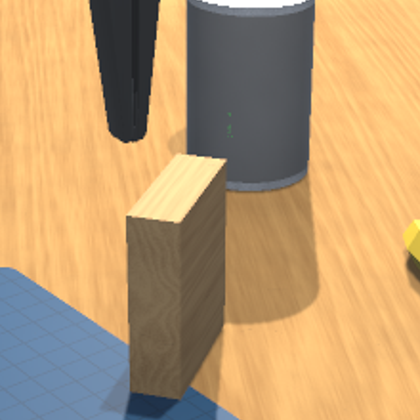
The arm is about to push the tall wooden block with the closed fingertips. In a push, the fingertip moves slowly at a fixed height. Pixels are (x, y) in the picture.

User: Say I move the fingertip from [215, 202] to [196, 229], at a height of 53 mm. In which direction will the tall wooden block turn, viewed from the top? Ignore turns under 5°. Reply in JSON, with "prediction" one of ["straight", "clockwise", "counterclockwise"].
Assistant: {"prediction": "straight"}
